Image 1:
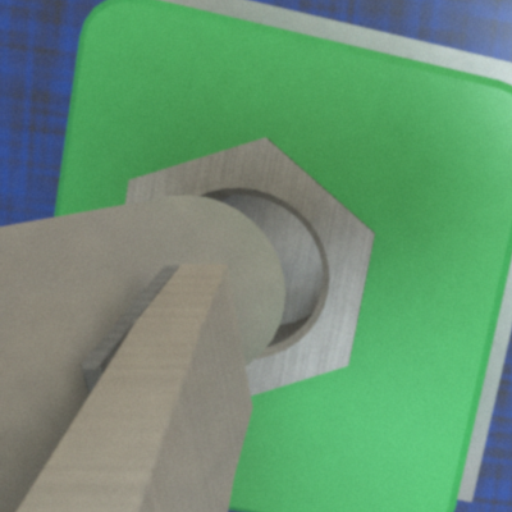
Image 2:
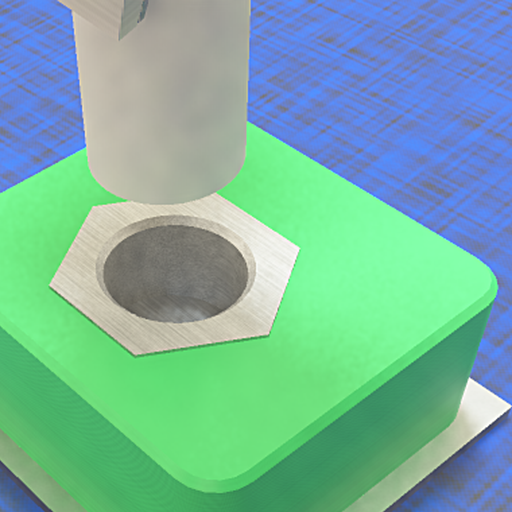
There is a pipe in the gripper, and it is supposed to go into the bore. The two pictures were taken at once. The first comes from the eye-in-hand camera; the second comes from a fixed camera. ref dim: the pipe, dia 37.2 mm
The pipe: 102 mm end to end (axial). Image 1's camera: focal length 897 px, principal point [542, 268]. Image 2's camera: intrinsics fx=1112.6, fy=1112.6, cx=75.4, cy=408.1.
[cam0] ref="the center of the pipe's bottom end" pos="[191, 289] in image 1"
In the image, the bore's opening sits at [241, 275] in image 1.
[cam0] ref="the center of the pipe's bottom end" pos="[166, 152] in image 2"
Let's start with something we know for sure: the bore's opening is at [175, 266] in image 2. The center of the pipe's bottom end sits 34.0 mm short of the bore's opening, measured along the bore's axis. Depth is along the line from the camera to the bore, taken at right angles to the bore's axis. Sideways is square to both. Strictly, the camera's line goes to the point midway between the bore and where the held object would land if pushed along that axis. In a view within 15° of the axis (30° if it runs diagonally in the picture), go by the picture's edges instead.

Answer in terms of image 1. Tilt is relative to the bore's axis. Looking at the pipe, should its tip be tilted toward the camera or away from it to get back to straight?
away
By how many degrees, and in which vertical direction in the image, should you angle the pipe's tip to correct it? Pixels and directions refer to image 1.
3° up
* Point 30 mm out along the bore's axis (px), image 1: [199, 301]
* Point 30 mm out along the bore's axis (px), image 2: [178, 171]
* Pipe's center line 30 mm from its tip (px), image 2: [162, 39]
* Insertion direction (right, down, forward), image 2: [0.05, 0.65, 0.76]
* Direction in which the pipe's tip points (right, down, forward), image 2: [0.09, 0.63, 0.77]
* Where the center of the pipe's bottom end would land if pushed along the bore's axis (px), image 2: [164, 261]
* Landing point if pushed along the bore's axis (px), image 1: [239, 260]
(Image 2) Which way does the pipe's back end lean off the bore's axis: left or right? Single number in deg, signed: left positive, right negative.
+3
